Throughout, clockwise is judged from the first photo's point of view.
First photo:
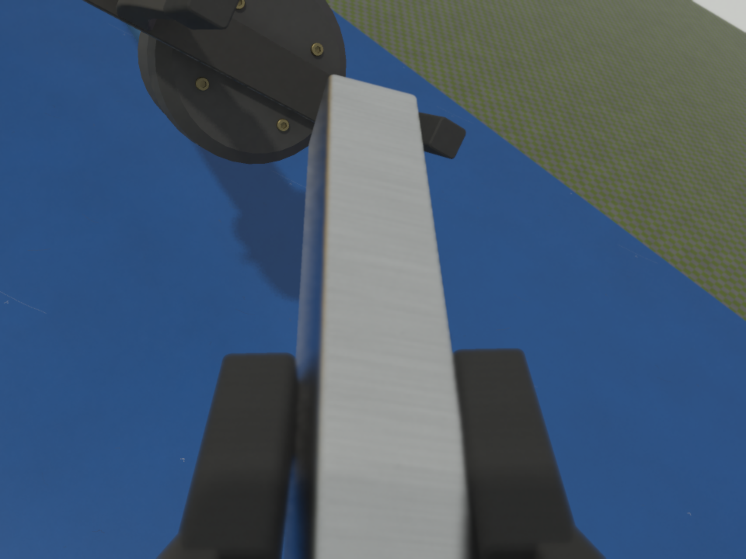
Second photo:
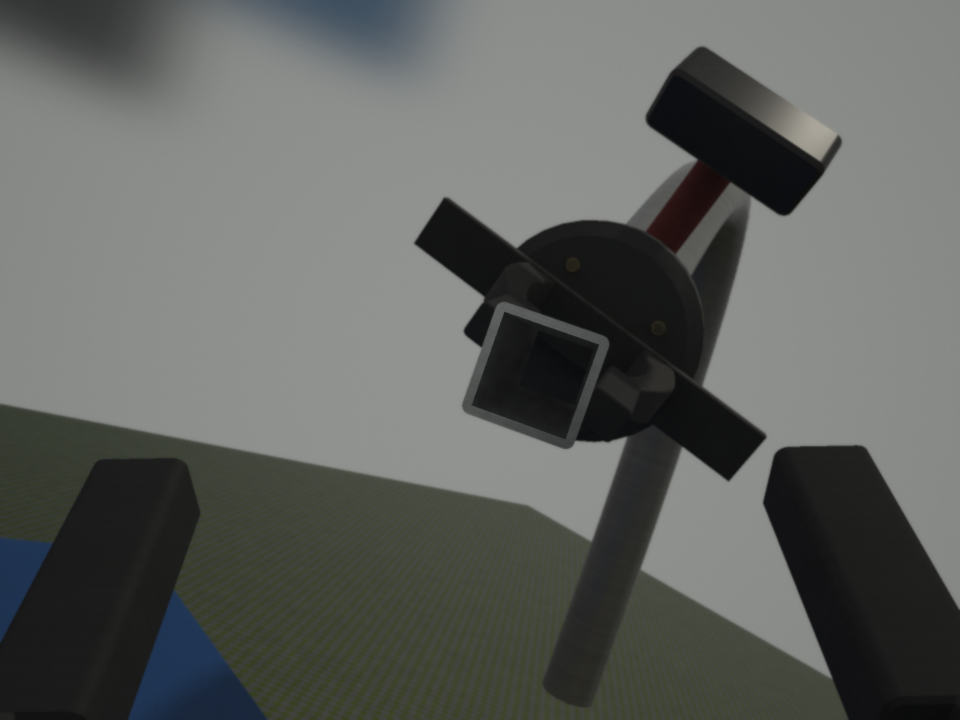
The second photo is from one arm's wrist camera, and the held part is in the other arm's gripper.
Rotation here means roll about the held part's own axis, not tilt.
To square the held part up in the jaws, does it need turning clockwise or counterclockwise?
Counterclockwise
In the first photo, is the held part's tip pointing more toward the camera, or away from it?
Away
